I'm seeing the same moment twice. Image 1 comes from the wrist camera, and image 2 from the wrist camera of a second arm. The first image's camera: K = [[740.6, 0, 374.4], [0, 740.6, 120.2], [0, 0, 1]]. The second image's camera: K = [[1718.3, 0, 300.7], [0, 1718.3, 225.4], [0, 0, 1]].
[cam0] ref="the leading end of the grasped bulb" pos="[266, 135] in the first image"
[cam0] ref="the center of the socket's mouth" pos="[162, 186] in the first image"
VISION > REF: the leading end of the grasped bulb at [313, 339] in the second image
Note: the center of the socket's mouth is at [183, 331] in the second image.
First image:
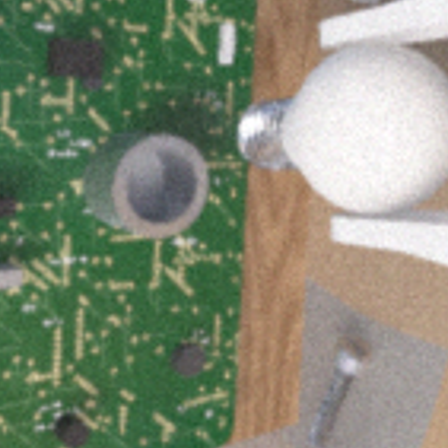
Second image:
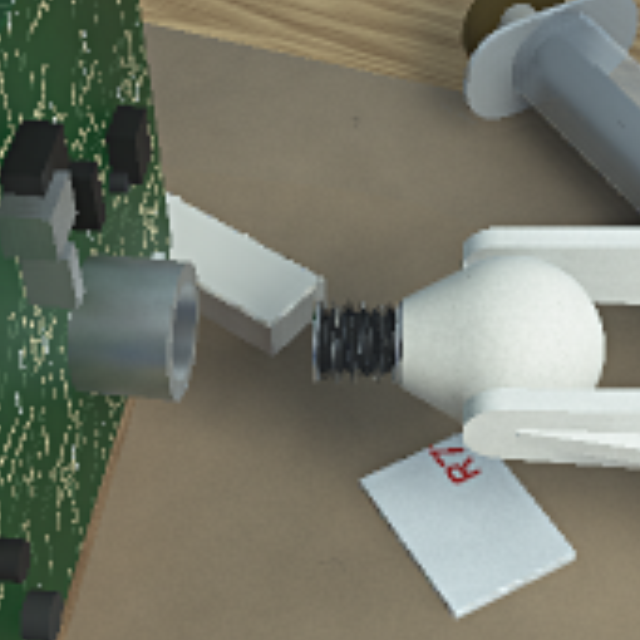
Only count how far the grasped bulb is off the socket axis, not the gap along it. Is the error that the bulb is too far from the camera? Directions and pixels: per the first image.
Yes

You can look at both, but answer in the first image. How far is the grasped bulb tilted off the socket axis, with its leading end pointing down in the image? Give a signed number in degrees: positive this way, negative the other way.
+5.6

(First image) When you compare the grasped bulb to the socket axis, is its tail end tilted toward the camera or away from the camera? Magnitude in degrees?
away, 0.8 degrees
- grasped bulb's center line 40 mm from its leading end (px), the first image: [415, 126]
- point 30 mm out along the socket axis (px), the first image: [244, 205]
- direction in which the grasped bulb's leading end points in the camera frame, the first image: [-0.71, 0.05, 0.71]
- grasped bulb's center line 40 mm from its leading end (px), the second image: [567, 348]
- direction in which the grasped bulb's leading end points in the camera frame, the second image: [-1.00, -0.03, 0.06]
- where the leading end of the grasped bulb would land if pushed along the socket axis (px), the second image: [206, 330]
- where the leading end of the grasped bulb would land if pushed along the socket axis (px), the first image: [219, 130]

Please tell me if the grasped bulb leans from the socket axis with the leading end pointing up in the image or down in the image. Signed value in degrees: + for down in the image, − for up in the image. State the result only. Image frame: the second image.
+3.0

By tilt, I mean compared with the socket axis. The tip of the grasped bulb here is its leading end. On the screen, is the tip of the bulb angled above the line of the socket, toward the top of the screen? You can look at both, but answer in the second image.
No
